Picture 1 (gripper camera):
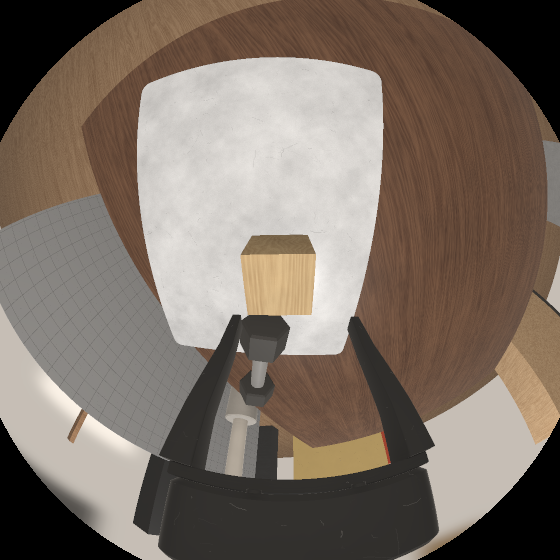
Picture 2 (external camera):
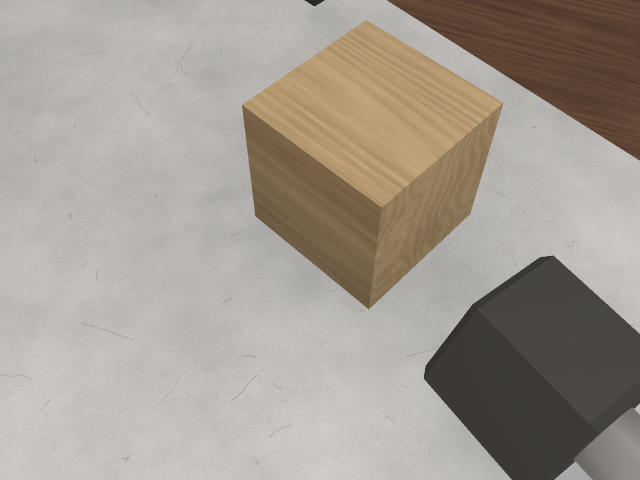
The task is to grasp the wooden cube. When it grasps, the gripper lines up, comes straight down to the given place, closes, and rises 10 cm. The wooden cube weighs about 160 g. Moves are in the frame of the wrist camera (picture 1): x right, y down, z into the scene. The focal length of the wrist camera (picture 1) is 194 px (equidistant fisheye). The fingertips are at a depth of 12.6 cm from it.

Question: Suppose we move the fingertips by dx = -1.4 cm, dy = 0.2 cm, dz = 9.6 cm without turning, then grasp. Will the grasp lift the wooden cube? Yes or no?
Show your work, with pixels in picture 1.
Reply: Open fingertips: (245, 306) and (308, 307)
Their height above the table: 3.7 cm
Way in: clear.
Between the pads: nothing. They close 0.3 cm to the side of it.
Answer: No

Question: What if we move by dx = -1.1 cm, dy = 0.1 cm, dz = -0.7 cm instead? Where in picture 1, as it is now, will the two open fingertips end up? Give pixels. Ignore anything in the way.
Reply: (224, 325) and (337, 328)

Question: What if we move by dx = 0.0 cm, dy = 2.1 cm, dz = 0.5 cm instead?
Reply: (244, 348) and (344, 348)
